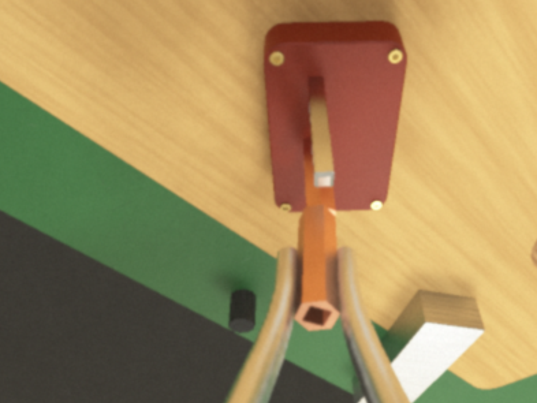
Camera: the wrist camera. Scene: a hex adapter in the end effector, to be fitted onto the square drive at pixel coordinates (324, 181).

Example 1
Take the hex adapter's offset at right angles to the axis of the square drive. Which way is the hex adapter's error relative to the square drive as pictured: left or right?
Left

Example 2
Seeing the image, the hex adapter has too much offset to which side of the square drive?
The left

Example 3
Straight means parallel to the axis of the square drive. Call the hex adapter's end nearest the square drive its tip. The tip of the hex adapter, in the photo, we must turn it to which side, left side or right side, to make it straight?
left

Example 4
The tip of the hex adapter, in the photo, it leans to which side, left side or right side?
right

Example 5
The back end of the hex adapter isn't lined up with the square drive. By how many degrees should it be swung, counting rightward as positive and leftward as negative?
+2°

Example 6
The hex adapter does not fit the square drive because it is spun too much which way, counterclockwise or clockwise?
clockwise

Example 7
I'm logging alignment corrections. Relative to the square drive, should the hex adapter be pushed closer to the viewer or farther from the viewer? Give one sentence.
It should be pushed closer to the viewer.

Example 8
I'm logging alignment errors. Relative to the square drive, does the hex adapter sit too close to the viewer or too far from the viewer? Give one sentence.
It sits too far from the viewer.

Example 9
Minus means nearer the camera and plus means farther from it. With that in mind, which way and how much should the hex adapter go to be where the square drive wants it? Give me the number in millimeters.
-13.8 mm

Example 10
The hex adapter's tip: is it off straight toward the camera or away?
Away, by 10°.

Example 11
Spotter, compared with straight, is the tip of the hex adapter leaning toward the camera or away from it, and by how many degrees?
Away from the camera, 10°
